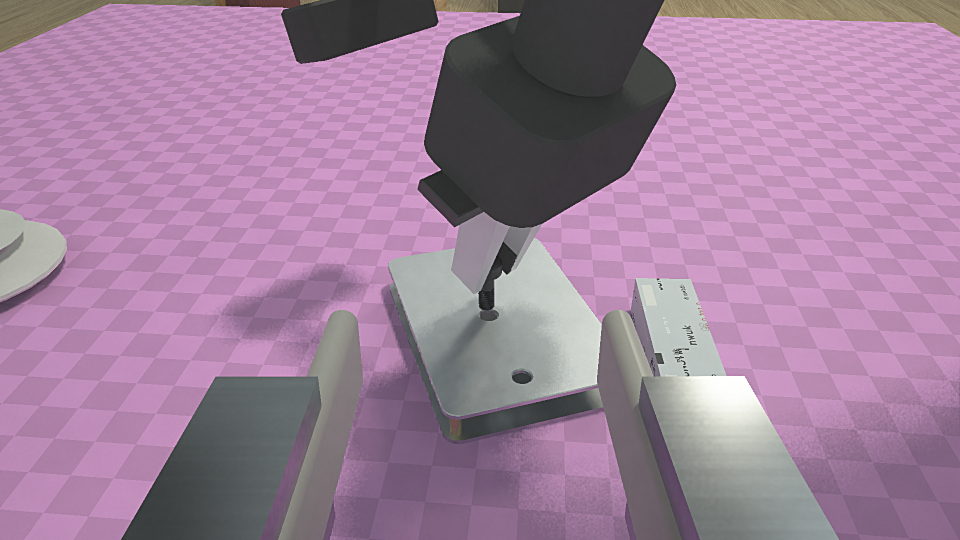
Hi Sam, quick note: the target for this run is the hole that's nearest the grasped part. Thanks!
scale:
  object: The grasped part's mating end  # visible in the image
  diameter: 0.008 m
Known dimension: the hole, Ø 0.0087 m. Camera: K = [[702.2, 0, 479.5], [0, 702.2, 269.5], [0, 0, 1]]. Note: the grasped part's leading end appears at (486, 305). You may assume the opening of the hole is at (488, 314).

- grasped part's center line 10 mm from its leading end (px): (486, 289)
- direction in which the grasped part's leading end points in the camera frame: [0.02, 0.81, 0.59]
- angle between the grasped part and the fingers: 22°
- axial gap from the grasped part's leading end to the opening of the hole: 2.9 mm
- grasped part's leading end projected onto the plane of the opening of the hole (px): (486, 310)
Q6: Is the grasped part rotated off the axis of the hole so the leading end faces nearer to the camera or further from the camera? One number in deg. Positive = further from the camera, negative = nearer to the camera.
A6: 3
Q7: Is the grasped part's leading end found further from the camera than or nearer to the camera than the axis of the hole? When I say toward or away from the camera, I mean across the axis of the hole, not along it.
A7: further
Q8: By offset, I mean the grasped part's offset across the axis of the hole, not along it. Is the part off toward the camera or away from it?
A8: away
